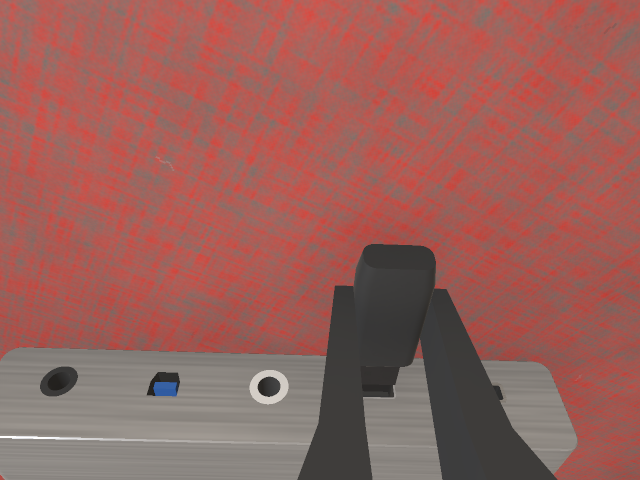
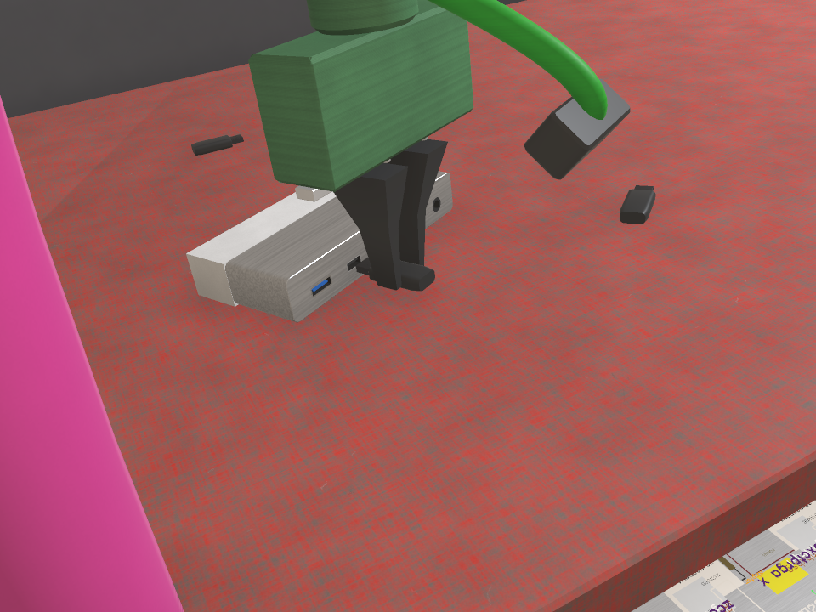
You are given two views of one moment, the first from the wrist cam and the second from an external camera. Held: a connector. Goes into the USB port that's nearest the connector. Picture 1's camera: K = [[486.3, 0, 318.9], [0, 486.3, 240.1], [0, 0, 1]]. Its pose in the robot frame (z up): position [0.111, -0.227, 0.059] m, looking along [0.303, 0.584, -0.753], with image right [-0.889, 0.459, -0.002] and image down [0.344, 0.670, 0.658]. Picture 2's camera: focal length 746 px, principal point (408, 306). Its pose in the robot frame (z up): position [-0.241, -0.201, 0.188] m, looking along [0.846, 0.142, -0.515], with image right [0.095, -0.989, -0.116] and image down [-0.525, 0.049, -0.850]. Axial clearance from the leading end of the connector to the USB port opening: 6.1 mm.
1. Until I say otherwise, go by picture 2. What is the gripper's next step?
It's lined up and straight, so push it straight in.
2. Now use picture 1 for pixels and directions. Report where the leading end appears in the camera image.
(373, 378)
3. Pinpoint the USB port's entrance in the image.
(372, 389)
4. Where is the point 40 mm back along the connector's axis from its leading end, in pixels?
(394, 281)
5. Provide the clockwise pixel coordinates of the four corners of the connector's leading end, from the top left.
(352, 371), (393, 372), (395, 385), (353, 384)
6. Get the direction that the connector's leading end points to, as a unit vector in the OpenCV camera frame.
[-0.04, 0.75, 0.66]
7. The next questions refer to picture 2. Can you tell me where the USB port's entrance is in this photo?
(354, 263)
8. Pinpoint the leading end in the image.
(362, 264)
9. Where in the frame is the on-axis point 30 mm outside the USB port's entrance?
(393, 272)
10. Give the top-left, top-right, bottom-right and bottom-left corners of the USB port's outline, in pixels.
(346, 264), (359, 254), (361, 262), (348, 271)
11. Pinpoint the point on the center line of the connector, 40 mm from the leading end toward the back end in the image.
(415, 277)
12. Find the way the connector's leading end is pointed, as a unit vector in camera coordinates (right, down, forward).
[-0.81, -0.22, 0.54]
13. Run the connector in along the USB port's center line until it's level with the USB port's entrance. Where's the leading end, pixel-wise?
(354, 262)
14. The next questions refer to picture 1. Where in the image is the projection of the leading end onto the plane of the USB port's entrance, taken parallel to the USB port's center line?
(371, 389)
